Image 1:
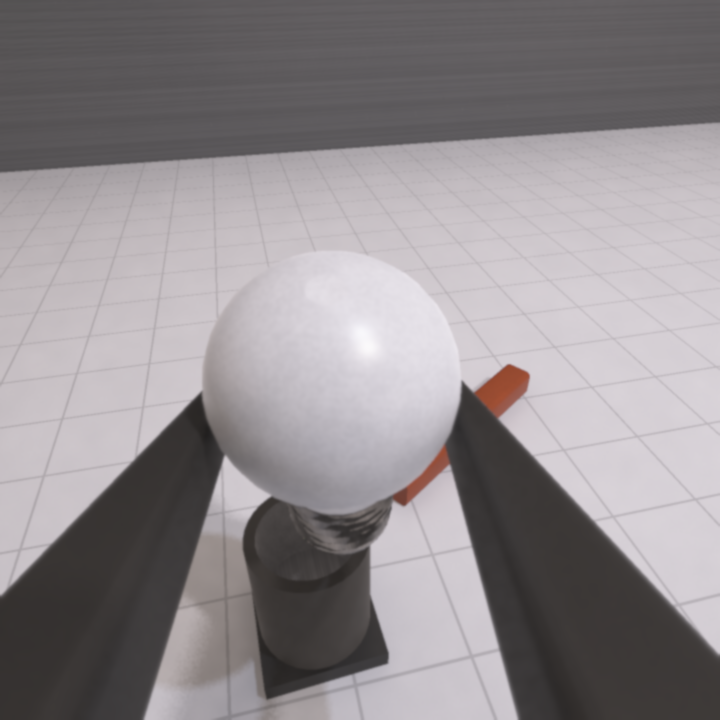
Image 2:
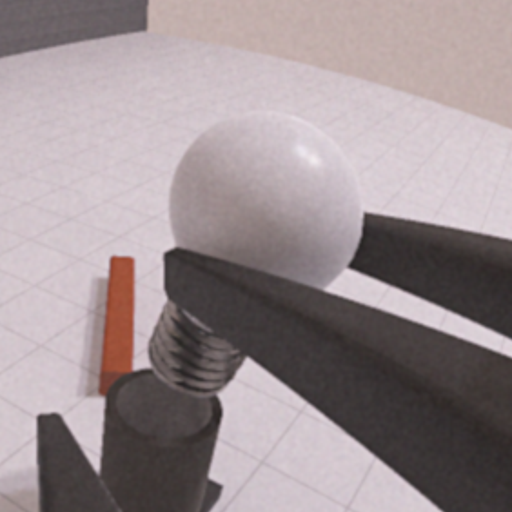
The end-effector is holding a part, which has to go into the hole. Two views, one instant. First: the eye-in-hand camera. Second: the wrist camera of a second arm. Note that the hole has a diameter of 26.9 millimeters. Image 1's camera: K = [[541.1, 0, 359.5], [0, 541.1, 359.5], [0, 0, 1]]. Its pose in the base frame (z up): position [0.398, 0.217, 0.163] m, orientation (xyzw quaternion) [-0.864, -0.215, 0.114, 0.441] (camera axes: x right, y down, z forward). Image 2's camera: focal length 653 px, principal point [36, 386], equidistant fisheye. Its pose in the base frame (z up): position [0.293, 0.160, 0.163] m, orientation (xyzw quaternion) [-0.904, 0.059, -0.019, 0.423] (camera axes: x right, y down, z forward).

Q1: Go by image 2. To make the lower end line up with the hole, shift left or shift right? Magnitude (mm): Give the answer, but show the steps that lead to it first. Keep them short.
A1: Lower end at [189, 362], hole at [164, 404]
Gap along the axis ≈ 10.0 mm
Pushed straight in, it lands at [185, 389]
Its miss has a component of 18.3 px right
Scale that way ≈ 3.53 px/mm
Offset = 18.3 / 3.53 = 5.2 mm
=> left, 5.2 mm
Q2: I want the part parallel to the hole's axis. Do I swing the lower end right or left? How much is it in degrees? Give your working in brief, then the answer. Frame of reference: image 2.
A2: Lower end at [189, 362]
50 mm back along its center line: [259, 222]
If it were straight, that would be at [213, 193]
The difference has a component of 47.0 px right
At about 4.32 px/mm, that's 47.0 / 4.32 = 10.9 mm
Its tail end leans asin(10.9 / 50) = 13° that way, so its lower end points left
=> right, 13°
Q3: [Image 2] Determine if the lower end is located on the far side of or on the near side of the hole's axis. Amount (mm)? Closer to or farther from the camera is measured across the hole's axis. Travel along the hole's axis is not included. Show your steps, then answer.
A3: Image 2: lower end at [189, 362], hole at [164, 404]
Image 1: lower end at [341, 505], hole at [306, 533]
Let g be the gap along the axis, d the offset away from image 2's camera, and s the offset to the right in image 2
s ≈ 5.2 mm
In image 2 it looks 12.6 mm out along the axis: 0.76 g + 0.65 d - 0.01 s = 12.6
In image 1 it looks 9.3 mm across the axis (right is positive): 0.87 d + 0.5 s = 9.3
Solving: g = 10.1 mm, d = 7.7 mm
=> far side, 7.7 mm
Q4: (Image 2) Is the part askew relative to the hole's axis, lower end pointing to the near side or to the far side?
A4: far side
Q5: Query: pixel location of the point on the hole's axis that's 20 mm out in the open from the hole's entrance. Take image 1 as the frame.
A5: [301, 481]
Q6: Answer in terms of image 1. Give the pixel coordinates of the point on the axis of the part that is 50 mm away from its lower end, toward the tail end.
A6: [333, 392]
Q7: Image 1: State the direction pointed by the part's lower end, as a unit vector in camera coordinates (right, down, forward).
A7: [0.00, 0.62, 0.79]
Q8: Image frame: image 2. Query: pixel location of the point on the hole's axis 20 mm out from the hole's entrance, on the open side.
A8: [172, 346]
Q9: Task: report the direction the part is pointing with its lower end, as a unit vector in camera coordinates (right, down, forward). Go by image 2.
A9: [-0.15, 0.60, 0.79]
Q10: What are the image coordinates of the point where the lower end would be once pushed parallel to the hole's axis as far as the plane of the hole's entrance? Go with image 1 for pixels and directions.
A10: [342, 530]
